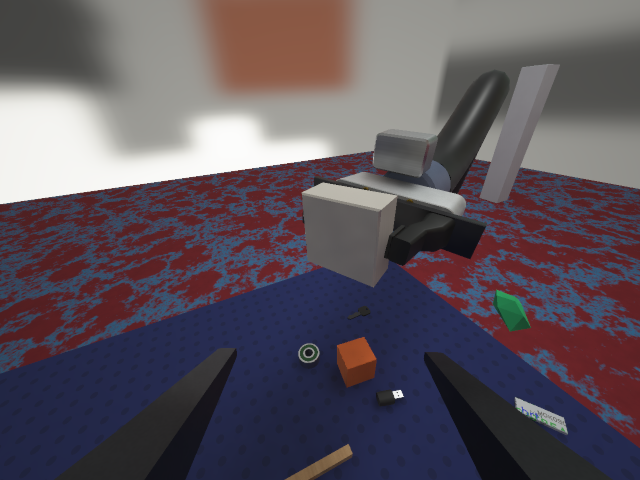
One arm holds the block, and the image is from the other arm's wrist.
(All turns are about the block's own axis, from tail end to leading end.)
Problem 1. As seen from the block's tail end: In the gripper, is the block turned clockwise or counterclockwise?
Clockwise
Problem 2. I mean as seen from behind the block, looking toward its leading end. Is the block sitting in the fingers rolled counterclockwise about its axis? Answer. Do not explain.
No
